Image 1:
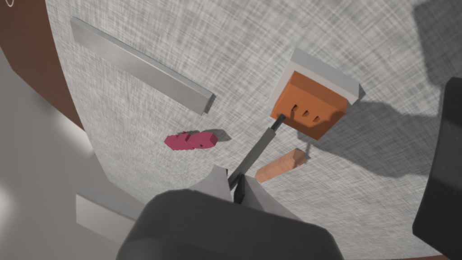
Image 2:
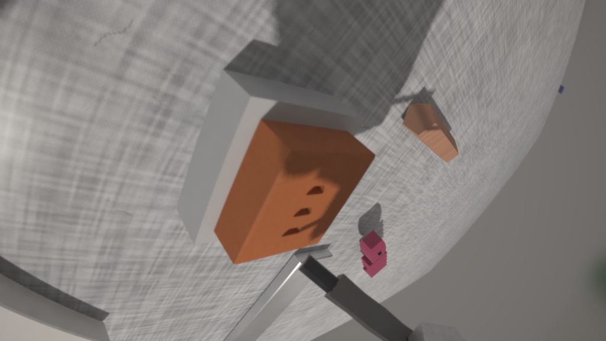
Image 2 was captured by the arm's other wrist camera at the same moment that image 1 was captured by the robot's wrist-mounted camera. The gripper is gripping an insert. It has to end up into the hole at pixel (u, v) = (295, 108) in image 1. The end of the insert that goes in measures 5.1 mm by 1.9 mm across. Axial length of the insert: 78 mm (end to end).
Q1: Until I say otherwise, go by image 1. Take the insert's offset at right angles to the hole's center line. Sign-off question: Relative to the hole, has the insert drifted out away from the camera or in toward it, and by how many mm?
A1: Out away from the camera, 1 mm
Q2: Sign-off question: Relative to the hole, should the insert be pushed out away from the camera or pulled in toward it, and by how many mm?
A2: In toward the camera, 1 mm
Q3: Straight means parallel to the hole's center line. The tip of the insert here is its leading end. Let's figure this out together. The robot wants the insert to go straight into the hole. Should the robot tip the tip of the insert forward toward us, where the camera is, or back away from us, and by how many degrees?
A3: Back away from us, 28 degrees.
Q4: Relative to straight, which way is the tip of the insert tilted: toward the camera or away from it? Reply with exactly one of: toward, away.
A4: toward
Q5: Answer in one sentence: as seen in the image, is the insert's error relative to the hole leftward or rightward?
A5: Its error is leftward.
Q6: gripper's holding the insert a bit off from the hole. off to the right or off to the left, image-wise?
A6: to the left
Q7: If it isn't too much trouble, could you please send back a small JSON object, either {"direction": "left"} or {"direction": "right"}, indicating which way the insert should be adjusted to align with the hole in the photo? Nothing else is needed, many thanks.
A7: {"direction": "right"}
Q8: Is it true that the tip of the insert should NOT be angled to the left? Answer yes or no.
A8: no
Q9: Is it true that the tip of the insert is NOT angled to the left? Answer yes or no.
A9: yes
